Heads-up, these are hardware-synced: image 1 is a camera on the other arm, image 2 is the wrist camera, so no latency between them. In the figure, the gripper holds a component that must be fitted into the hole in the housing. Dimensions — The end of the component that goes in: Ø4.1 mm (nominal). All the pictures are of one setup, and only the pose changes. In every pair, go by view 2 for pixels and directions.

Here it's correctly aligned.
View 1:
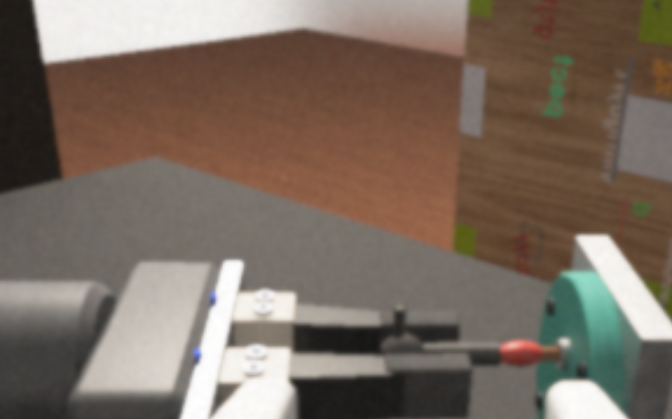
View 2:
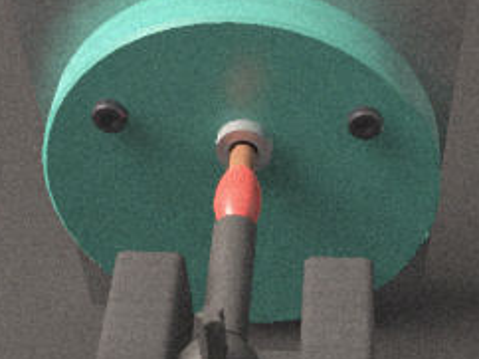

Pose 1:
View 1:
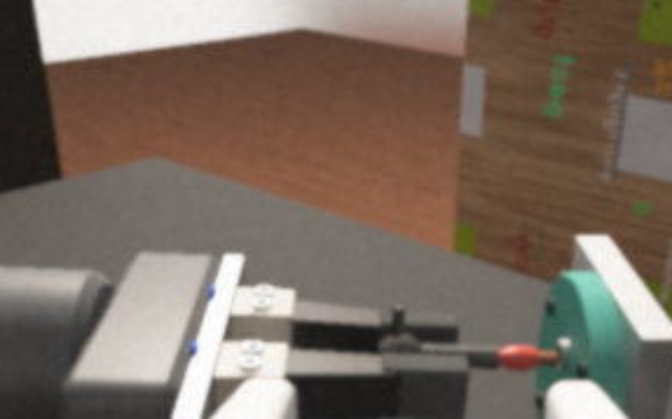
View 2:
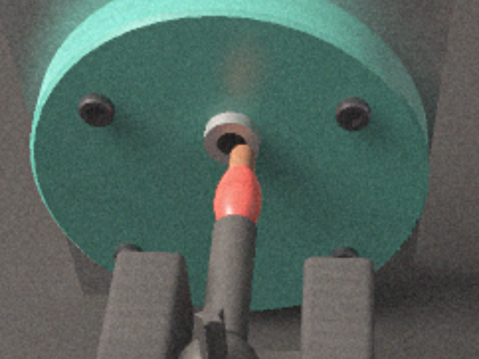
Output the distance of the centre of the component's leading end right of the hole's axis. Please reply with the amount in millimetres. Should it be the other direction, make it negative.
2.0

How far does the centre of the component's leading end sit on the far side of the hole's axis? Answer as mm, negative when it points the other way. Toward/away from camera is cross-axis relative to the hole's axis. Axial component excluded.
0.6

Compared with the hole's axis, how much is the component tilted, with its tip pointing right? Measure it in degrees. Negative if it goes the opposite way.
1
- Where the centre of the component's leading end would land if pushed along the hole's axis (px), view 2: (243, 148)
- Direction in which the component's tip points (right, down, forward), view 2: [0.04, -0.83, 0.56]

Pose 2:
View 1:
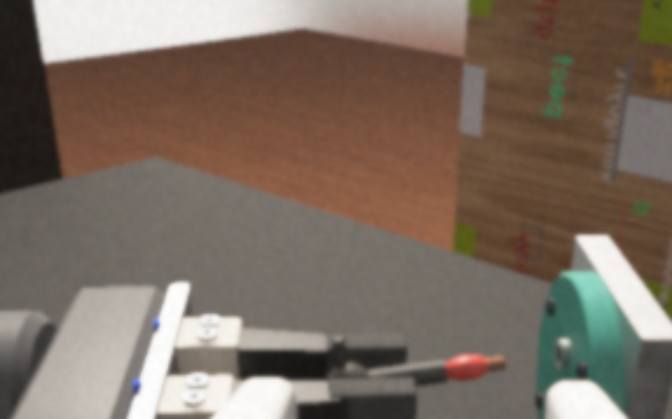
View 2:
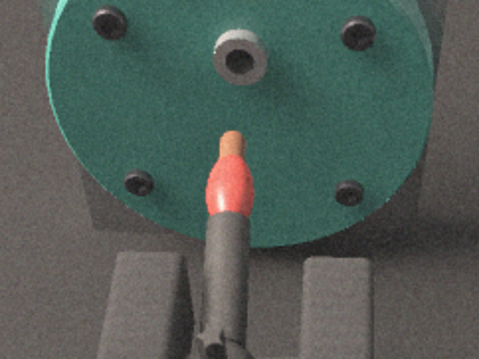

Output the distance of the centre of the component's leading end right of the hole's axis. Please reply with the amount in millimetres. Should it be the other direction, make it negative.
0.9

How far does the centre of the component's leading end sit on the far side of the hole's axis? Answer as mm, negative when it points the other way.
2.5

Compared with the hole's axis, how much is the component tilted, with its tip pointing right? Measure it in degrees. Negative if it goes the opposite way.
-5
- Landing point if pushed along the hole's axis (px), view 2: (243, 76)
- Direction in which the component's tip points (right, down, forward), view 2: [0.01, -0.89, 0.46]

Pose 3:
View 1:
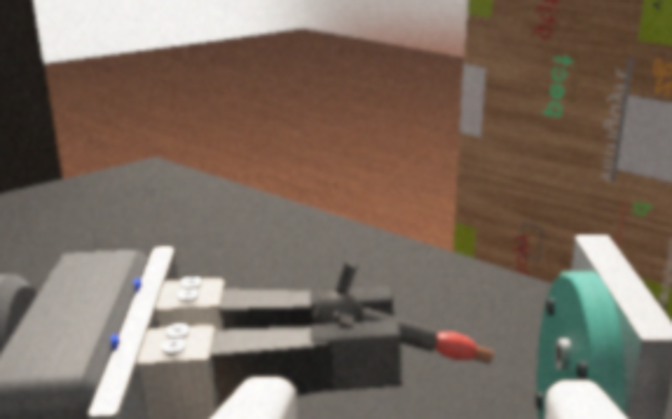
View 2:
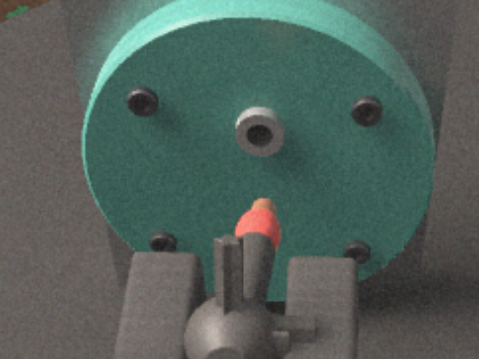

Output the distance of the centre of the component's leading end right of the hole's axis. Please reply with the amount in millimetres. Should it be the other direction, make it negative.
2.6

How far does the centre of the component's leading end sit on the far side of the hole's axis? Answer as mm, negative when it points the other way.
-0.8

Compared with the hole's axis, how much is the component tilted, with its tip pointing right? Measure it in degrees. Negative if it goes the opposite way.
3
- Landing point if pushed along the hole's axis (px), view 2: (274, 134)
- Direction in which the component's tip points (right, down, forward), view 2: [0.06, -0.57, 0.82]
